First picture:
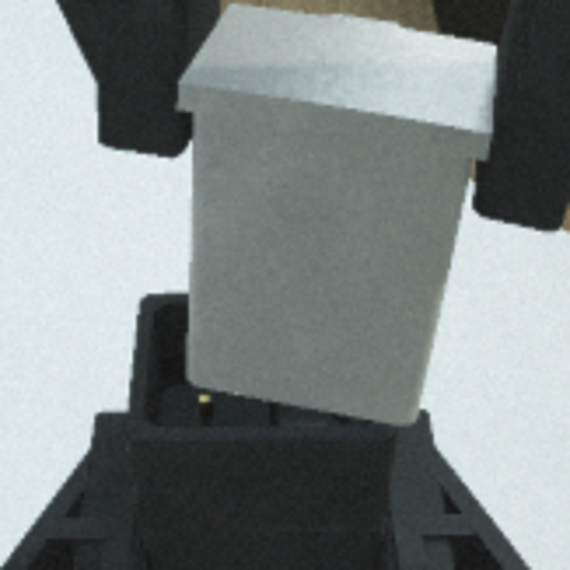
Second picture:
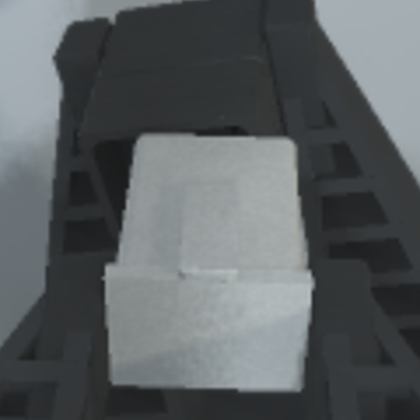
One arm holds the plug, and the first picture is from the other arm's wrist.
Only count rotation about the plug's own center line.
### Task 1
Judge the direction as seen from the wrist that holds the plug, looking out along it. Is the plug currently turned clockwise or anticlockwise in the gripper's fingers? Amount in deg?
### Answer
0°
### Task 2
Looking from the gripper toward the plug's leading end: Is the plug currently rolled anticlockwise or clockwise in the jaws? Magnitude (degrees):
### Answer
0°
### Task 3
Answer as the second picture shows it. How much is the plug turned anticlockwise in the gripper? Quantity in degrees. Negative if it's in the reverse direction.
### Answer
0
